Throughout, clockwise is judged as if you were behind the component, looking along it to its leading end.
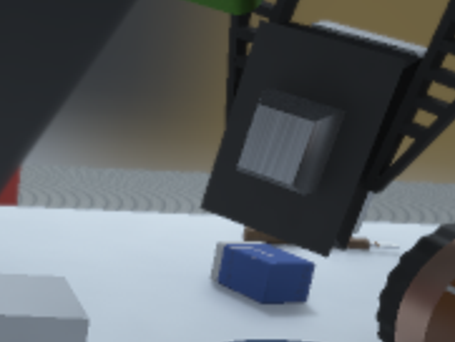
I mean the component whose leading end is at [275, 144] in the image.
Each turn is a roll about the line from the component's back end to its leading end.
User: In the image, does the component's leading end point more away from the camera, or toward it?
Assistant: Toward
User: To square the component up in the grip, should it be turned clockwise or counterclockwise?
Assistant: Counterclockwise
